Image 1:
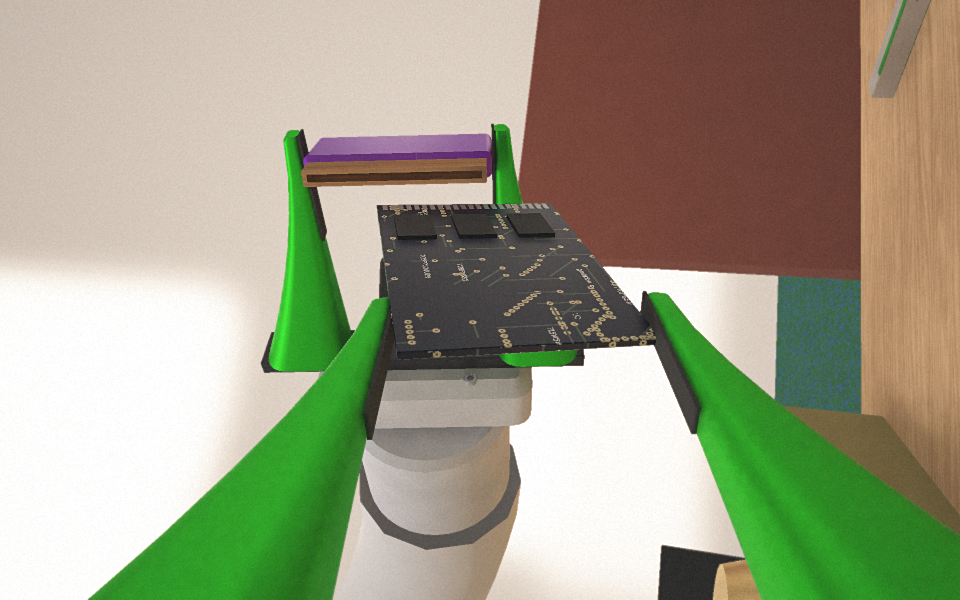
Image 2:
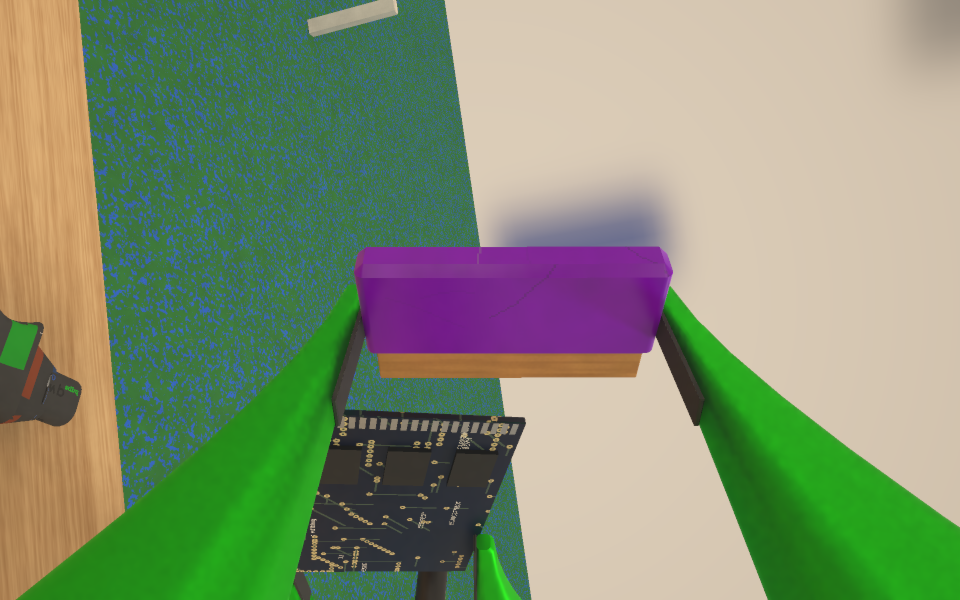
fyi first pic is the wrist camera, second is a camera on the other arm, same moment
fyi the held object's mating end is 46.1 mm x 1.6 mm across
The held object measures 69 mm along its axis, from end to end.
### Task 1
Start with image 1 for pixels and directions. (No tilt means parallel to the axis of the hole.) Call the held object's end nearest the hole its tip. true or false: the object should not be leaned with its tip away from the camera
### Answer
true

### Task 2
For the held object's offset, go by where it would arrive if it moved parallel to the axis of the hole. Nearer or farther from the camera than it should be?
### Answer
farther

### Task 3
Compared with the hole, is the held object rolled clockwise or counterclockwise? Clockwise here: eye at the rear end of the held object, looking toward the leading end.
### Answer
clockwise

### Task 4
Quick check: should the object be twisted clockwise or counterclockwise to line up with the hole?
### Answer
counterclockwise

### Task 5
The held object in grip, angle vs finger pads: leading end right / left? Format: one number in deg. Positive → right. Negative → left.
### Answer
-11

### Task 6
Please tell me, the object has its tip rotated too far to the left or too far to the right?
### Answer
Too far to the left.

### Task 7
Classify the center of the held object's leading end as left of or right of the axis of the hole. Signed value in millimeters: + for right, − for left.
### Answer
19.9

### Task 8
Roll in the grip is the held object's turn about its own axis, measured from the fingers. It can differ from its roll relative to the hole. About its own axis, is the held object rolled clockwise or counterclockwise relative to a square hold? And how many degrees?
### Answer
clockwise, 5°

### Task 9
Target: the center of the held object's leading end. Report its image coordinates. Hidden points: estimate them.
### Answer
(465, 206)

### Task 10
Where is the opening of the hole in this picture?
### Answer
(394, 176)

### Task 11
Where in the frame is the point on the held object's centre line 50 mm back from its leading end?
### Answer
(508, 296)

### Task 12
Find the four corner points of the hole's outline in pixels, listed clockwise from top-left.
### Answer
(306, 174), (482, 170), (482, 178), (307, 182)

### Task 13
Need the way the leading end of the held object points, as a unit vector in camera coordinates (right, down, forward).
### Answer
[-0.19, -0.47, 0.86]

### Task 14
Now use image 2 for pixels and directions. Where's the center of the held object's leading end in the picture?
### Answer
(410, 415)

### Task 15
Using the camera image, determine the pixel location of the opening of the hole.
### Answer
(508, 368)

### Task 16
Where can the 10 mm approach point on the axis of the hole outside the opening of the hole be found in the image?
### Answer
(506, 400)

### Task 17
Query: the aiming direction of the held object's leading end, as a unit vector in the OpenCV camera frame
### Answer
[0.19, -0.71, -0.67]

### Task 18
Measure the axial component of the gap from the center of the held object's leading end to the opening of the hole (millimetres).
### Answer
5.8 mm

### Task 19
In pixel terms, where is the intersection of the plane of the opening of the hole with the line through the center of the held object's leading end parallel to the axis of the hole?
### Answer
(408, 396)

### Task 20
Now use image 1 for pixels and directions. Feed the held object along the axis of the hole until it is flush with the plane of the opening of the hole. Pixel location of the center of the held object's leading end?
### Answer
(466, 198)
